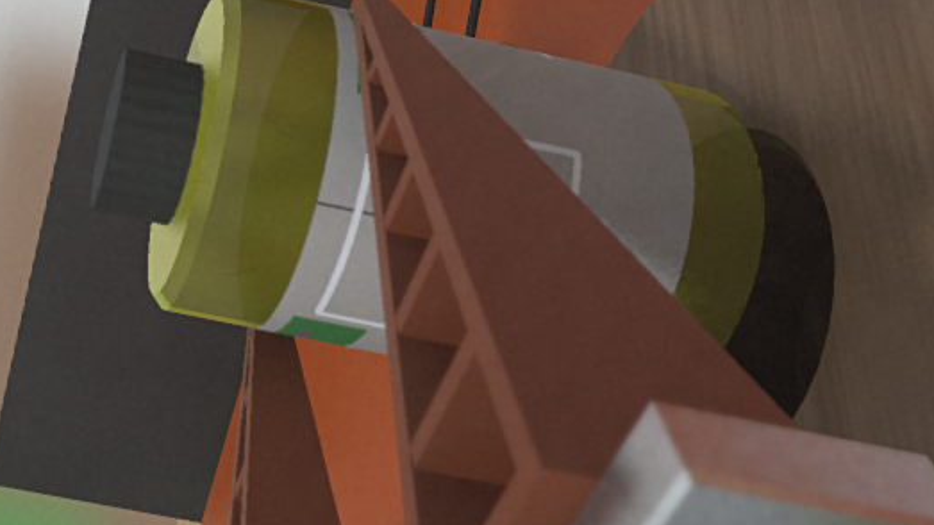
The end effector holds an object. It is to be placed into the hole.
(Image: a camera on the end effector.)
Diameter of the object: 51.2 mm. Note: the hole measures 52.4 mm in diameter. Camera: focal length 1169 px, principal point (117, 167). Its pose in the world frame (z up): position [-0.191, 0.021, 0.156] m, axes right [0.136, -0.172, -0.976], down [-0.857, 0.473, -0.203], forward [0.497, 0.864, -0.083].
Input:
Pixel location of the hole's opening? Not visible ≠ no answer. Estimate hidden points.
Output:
(706, 301)
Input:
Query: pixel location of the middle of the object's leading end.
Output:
(667, 247)
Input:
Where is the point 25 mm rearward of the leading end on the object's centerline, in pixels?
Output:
(520, 216)
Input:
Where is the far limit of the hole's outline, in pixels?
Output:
(622, 281)
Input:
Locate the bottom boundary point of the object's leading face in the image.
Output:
(636, 390)
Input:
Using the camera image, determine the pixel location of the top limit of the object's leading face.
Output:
(698, 104)
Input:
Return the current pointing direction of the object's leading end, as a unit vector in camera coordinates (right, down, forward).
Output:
[0.98, 0.20, 0.08]
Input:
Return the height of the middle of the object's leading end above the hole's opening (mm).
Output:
6.2
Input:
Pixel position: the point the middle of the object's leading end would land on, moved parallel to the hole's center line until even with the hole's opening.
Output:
(703, 255)
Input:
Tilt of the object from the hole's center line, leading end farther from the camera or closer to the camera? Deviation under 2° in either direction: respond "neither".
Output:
neither
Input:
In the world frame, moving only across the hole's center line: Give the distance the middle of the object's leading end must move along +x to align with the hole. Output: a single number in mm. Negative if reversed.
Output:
-7.9
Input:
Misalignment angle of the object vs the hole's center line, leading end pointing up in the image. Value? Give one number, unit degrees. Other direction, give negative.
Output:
0
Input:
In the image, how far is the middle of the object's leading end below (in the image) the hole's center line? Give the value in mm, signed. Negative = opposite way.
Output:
-7.2
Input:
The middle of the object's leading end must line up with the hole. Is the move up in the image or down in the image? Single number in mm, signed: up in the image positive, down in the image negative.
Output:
-7.2
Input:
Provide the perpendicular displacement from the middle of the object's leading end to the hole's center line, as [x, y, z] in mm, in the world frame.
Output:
[-7.9, 0.7, 0.0]
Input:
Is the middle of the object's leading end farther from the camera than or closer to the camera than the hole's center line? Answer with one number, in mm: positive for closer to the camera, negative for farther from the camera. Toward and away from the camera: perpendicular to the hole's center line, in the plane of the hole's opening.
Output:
-3.4
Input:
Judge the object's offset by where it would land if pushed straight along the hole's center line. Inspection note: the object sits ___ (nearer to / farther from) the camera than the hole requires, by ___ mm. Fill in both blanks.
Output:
Farther from, 3.4 mm
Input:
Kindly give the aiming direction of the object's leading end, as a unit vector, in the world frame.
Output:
[0.00, 0.00, -1.00]
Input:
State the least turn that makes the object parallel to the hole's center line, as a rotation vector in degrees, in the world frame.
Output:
[0, 0, 0]
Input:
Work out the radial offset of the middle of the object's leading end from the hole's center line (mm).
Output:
8.0
